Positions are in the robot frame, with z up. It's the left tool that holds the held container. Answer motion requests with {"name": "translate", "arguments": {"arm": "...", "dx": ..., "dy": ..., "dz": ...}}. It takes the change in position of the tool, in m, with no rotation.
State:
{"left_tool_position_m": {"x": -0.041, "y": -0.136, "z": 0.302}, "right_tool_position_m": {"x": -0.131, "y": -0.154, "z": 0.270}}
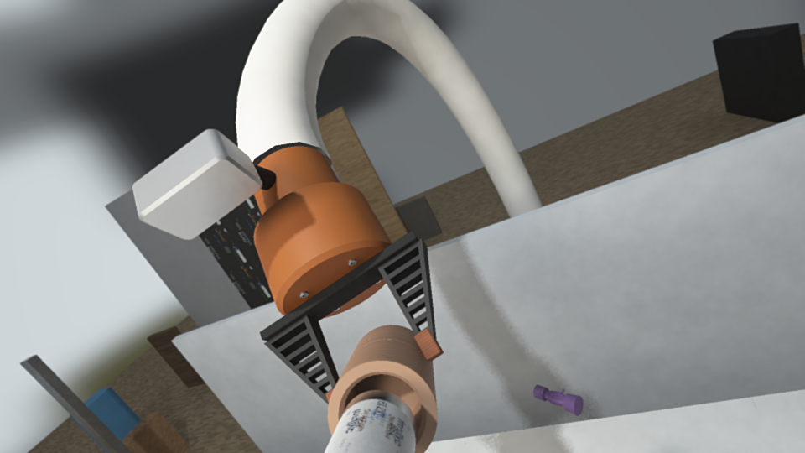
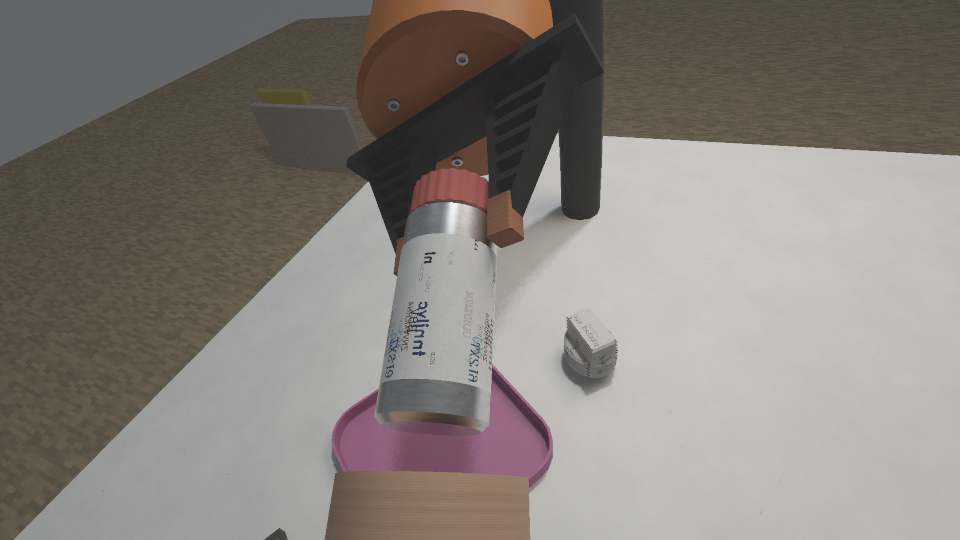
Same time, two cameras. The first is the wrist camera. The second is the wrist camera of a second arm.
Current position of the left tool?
{"x": -0.041, "y": -0.136, "z": 0.302}
